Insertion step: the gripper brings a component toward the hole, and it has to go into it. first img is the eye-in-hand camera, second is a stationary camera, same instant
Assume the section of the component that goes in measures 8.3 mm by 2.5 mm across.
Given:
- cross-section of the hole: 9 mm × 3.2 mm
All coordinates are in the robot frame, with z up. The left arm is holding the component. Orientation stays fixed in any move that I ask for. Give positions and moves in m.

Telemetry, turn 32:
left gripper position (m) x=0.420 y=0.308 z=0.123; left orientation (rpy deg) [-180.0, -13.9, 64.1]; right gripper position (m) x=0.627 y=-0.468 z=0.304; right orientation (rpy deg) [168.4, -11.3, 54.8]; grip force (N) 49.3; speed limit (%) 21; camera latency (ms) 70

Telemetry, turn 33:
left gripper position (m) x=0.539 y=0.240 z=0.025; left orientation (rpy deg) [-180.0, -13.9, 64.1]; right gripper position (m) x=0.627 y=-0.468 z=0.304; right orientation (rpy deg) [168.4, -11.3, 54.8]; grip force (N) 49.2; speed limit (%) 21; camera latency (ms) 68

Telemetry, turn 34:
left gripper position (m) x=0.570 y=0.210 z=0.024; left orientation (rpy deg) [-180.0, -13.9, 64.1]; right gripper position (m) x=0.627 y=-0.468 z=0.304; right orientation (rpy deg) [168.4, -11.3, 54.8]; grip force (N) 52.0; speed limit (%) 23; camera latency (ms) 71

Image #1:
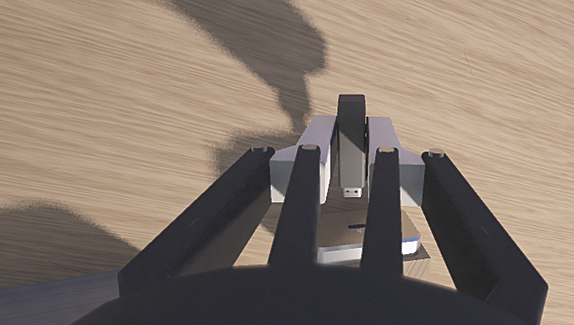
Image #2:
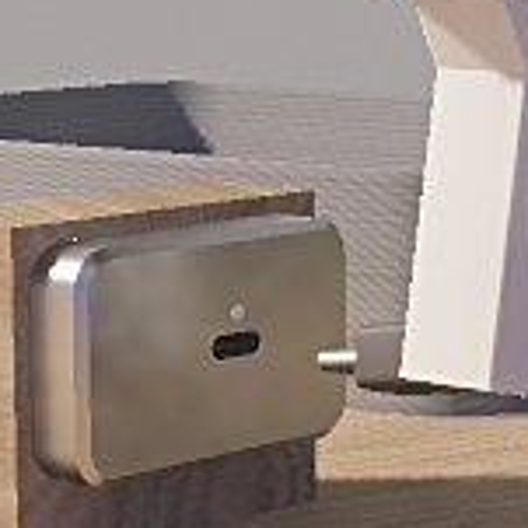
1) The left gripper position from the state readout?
x=0.570 y=0.210 z=0.024

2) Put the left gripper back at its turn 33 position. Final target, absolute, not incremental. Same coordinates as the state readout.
x=0.539 y=0.240 z=0.025

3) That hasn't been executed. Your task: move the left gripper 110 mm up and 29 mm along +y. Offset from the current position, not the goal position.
x=0.000 y=0.029 z=0.110
